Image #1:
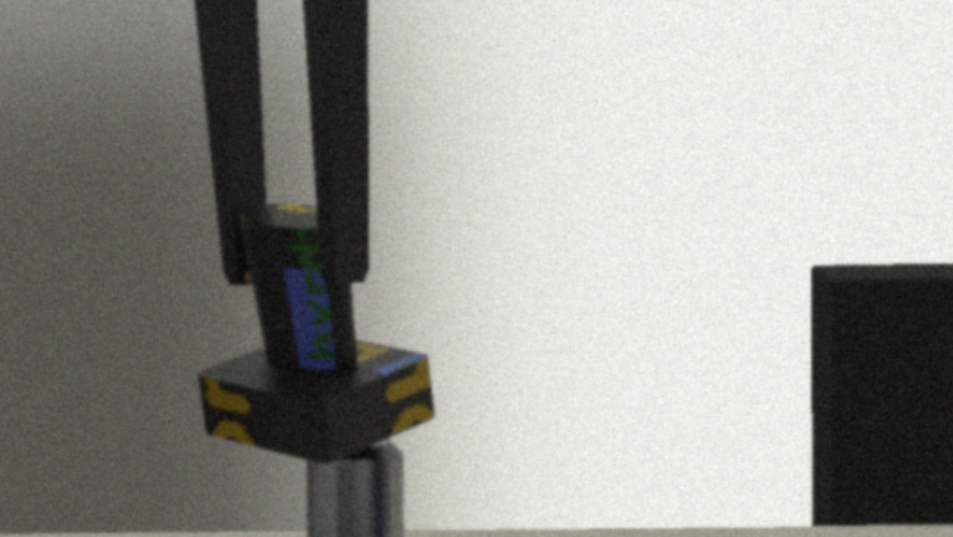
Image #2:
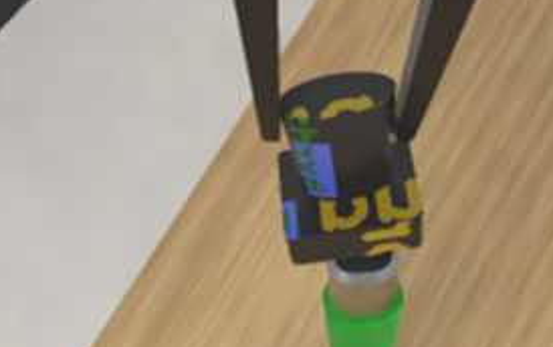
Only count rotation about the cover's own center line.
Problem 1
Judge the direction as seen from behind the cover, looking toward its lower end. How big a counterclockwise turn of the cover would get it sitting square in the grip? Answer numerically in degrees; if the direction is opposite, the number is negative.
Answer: -4.1

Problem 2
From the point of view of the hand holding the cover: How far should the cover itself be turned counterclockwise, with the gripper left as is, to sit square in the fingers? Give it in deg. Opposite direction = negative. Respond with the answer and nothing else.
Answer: -4.1

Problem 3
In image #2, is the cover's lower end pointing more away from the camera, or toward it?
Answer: Away

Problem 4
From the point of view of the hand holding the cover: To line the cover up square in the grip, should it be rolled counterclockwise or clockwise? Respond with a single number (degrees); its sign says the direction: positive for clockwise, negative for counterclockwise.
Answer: +4.1

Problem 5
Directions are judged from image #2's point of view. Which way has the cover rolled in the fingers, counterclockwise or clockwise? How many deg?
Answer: 4.1° counterclockwise
